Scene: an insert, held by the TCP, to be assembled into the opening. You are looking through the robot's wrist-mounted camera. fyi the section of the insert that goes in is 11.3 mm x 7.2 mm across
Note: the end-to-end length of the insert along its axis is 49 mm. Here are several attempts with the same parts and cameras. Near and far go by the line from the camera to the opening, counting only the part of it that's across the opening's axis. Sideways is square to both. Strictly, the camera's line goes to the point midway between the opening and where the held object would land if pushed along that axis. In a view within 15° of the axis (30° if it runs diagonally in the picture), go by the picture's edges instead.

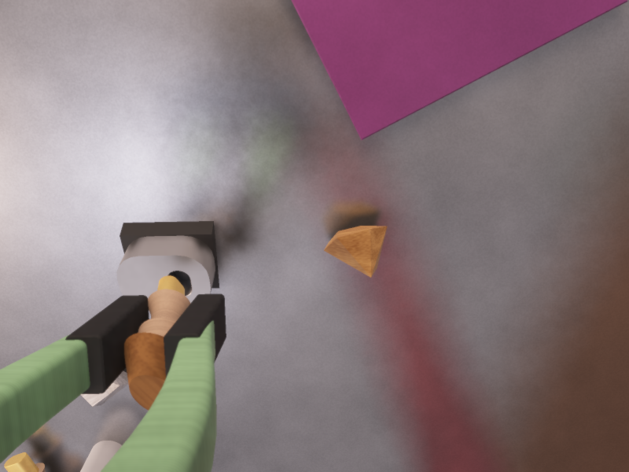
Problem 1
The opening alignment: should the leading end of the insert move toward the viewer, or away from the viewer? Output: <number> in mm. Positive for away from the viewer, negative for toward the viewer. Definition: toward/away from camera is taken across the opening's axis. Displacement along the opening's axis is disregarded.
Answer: 6.1
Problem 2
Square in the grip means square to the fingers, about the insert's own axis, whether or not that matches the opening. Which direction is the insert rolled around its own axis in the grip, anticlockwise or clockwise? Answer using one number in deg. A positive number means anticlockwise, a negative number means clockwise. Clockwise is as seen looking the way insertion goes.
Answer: 23
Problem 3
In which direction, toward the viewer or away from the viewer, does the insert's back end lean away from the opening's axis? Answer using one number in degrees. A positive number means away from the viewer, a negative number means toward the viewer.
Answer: 0
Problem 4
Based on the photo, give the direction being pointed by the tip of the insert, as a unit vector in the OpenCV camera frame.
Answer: [-0.12, -0.59, 0.80]

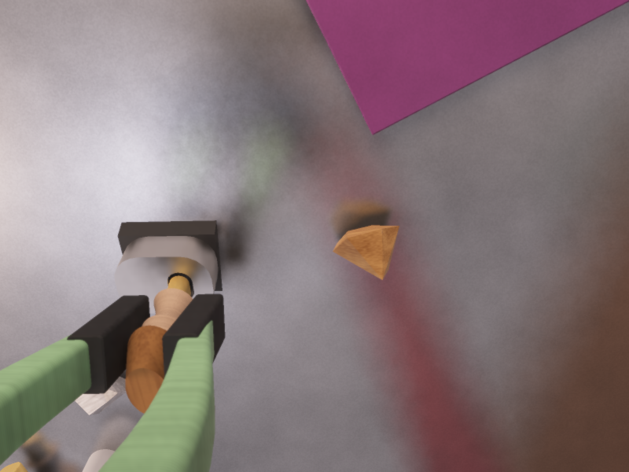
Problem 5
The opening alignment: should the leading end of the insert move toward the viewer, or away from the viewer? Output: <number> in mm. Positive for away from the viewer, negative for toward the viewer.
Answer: 0.0
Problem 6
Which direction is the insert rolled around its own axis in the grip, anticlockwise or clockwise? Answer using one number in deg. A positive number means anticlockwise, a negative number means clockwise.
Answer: 0
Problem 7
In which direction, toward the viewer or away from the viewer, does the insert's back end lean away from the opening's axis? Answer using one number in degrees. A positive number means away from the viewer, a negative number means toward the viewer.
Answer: 0
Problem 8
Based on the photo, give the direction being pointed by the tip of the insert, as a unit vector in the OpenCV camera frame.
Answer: [-0.01, -0.56, 0.83]
